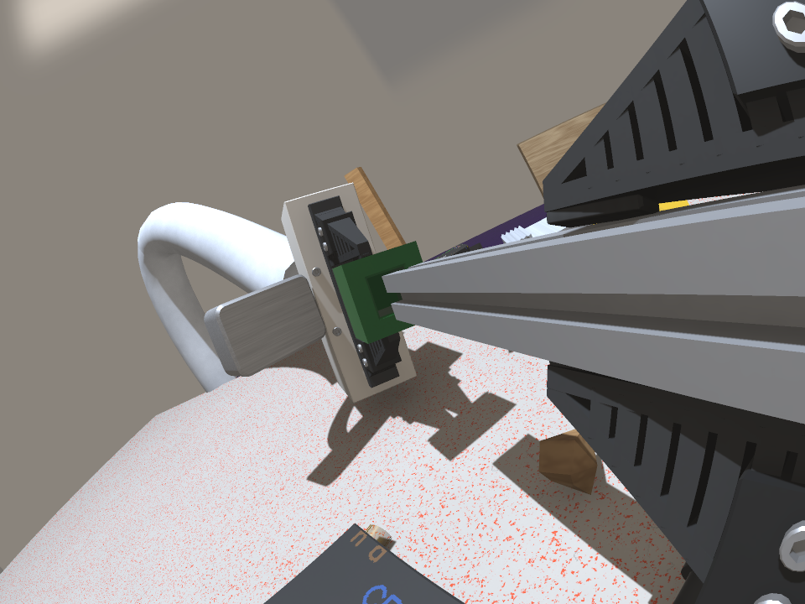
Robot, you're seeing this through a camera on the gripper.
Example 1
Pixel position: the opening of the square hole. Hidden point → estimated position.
(392,291)
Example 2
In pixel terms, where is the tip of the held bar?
(409,290)
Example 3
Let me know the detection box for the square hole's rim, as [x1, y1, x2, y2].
[367, 265, 416, 317]
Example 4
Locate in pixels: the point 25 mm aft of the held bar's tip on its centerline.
(435,290)
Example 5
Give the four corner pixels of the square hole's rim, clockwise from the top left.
(367,278), (404,265), (416,303), (380,317)
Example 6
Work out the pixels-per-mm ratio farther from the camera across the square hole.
2.5
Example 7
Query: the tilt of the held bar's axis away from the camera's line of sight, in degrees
16
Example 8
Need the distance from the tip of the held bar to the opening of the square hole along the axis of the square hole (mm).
18.4
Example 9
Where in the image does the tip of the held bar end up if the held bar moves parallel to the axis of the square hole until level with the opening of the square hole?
(392,291)
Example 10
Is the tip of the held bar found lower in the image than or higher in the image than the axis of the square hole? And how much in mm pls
0.0 mm
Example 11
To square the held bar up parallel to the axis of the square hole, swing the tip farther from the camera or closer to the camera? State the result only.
closer
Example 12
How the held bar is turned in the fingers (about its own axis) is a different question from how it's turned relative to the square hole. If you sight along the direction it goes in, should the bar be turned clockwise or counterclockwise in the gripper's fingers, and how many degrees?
Clockwise, 18 degrees
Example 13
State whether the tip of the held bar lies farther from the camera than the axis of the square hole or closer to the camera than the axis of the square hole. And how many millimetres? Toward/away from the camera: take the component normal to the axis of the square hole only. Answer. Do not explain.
0.0 mm
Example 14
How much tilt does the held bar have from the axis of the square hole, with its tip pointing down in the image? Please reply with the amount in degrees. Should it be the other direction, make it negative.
0
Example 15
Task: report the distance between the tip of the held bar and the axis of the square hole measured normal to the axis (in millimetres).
0.0
